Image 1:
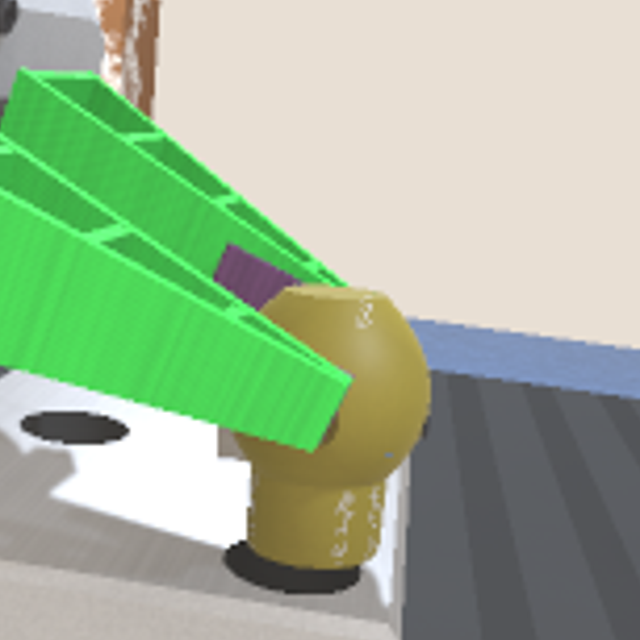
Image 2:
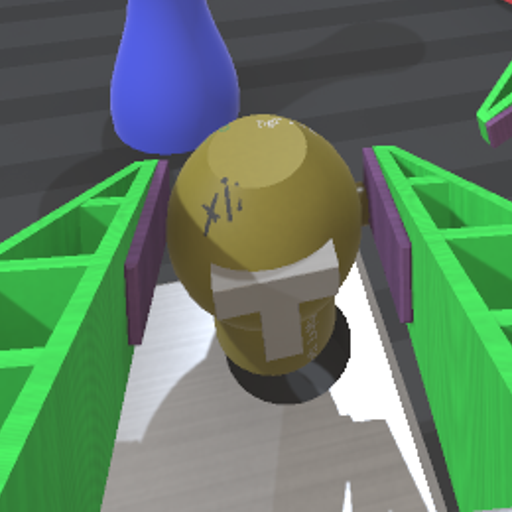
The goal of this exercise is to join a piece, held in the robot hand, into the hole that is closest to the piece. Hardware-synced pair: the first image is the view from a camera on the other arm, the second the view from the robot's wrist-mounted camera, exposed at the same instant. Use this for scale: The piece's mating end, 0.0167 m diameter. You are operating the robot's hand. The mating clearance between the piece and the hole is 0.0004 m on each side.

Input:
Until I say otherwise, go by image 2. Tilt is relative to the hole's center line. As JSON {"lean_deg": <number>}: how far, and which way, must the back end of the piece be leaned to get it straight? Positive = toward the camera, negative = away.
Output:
{"lean_deg": -3}

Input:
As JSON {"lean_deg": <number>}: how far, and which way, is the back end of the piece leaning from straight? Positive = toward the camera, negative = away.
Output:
{"lean_deg": 3}

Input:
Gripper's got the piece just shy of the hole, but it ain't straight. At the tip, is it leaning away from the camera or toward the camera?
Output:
Away

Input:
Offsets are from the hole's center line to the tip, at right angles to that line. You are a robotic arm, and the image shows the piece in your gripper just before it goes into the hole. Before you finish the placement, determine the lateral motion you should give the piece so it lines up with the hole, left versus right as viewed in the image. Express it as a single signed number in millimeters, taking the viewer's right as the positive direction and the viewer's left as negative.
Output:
+2 mm

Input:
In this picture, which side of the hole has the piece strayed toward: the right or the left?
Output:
It has strayed toward the left.

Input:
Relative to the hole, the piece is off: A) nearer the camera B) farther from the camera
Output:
B

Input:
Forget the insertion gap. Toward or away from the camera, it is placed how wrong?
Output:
Too far away from the camera

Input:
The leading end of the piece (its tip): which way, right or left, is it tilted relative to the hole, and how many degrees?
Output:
Right, 3°
